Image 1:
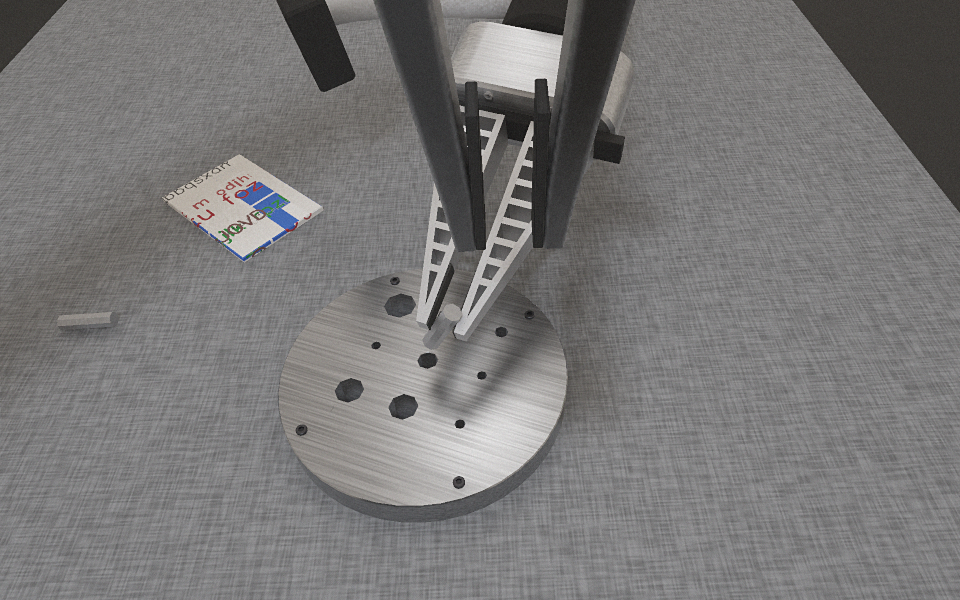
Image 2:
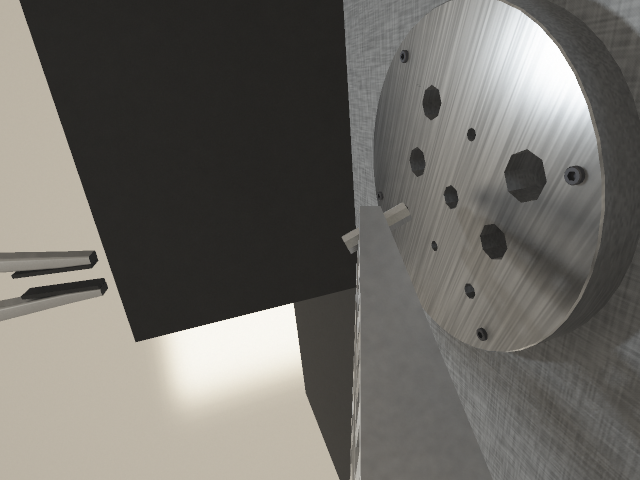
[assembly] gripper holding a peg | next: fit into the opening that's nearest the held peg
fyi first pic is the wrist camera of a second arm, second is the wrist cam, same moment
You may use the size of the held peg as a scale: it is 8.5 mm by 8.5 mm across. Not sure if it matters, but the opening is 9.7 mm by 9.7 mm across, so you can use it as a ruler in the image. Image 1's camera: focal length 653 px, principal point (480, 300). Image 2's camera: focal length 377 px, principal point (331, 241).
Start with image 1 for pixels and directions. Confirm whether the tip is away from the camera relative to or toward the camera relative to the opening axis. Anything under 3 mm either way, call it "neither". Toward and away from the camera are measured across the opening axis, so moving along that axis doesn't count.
Toward
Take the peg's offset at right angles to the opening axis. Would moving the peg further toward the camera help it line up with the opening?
No
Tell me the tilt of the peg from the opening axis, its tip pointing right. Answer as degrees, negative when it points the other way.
-22
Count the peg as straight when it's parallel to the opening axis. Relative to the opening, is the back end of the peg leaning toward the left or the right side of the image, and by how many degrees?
Toward the right side, 22 degrees
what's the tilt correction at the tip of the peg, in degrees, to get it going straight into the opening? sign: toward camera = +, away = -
+15°
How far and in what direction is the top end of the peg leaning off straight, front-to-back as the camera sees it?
15° toward the camera
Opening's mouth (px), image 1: (427, 360)
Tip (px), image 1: (431, 341)
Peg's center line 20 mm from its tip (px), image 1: (444, 322)
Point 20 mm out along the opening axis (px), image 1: (423, 335)
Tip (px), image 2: (407, 210)
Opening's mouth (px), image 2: (450, 197)
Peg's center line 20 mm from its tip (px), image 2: (366, 233)
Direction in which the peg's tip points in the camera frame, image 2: [0.87, -0.49, -0.07]
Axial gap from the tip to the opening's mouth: 20 mm
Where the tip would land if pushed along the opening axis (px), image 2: (445, 203)
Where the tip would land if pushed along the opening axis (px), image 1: (434, 365)
